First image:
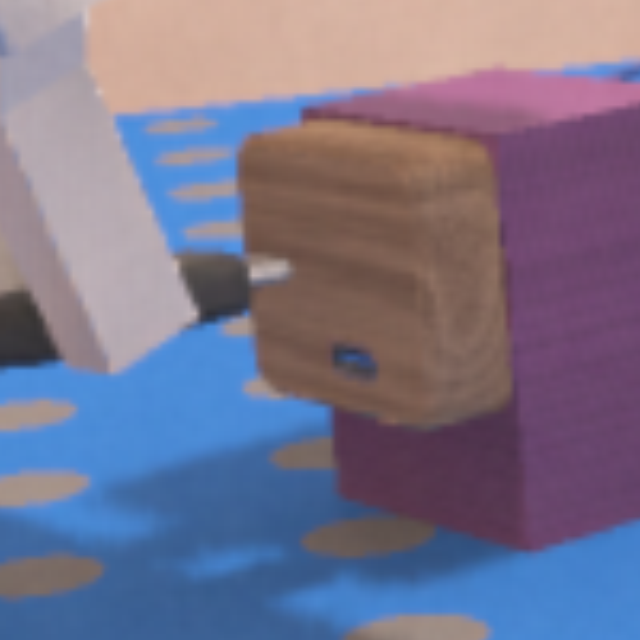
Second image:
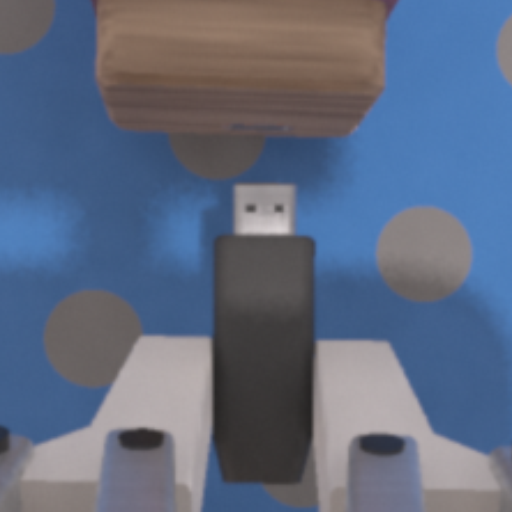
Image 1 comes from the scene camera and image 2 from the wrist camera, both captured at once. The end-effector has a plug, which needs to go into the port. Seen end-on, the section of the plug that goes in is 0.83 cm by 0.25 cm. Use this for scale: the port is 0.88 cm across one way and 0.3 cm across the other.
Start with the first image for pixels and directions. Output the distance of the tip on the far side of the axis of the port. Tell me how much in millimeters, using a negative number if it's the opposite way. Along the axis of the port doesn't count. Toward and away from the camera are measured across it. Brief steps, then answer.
The first image: tip at [271, 268], port at [351, 360]
The second image: tip at [265, 184], port at [257, 127]
Let g be the gap along the axis, d the offset away from the first image's camera, and s the offset downward in the first image
s ≈ -12.4 mm
In the first image it looks 6.1 mm out along the axis: 0.83 g + 0.56 d + 0.01 s = 6.1
In the second image it looks 1.1 mm across the axis (right is positive): -0.98 d + 0.22 s = 1.1
Solving: g = 10.1 mm, d = -3.9 mm
Answer: -3.9
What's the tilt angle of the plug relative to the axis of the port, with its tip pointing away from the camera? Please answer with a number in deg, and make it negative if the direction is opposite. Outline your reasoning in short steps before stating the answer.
If it were straight, the plug would be seen about 57° from end-on
It's seen about 57° from end-on
Its back end leans 57 - 57 = 0°
Answer: 0
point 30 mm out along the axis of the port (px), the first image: [131, 417]
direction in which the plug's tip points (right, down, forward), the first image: [0.79, -0.23, 0.56]
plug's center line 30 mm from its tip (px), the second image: [262, 411]
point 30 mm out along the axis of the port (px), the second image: [253, 336]
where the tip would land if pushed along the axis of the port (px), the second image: [266, 108]
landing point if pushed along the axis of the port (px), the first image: [343, 251]
